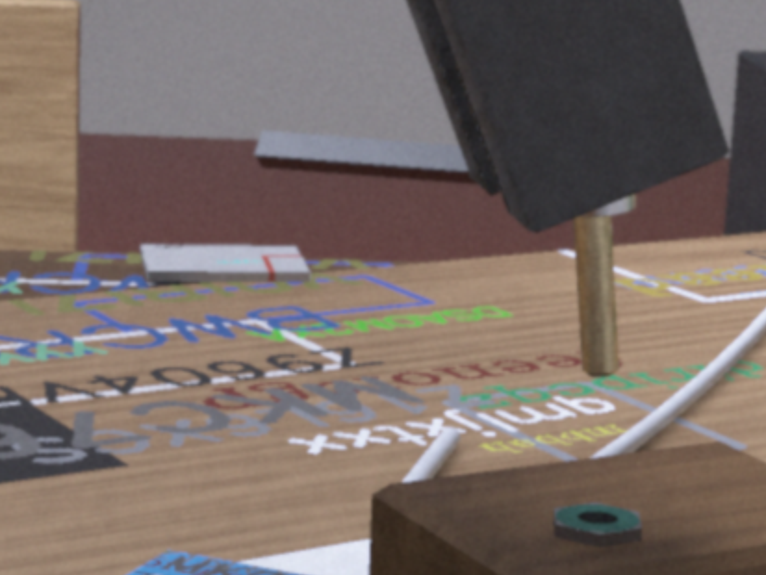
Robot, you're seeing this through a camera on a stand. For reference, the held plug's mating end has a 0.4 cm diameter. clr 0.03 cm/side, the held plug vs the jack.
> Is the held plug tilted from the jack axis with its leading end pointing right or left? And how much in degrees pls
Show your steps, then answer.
Leading end at (600, 374)
10 mm back along its center line: (595, 282)
If it were straight, that would be at (607, 282)
The difference has a component of 11.3 px left
At about 9.49 px/mm, that's 11.3 / 9.49 = 1.2 mm
Its top leans asin(1.2 / 10) = 7° that way, so its leading end points right
Answer: right, 7°
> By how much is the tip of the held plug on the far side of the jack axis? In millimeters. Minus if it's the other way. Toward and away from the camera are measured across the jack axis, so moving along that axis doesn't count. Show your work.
Leading end at (600, 374), jack at (597, 518)
Gap along the axis ≈ 16.9 mm
Pushed straight in, it lands at (590, 524)
Its miss has a component of 6.9 px toward the camera
Scale that way ≈ 2.94 px/mm
Offset = 6.9 / 2.94 = 2.3 mm
Answer: -2.3
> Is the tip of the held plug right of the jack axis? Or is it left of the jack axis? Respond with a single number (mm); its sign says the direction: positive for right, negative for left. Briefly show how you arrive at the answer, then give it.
Leading end at (600, 374), jack at (597, 518)
Gap along the axis ≈ 16.9 mm
Pushed straight in, it lands at (590, 524)
Its miss has a component of 6.2 px left
Scale that way ≈ 9.2 px/mm
Offset = 6.2 / 9.2 = 0.7 mm
Answer: -0.7
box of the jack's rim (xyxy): [577, 511, 618, 524]
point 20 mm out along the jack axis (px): (609, 340)
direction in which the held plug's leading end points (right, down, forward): [0.06, 0.97, 0.24]
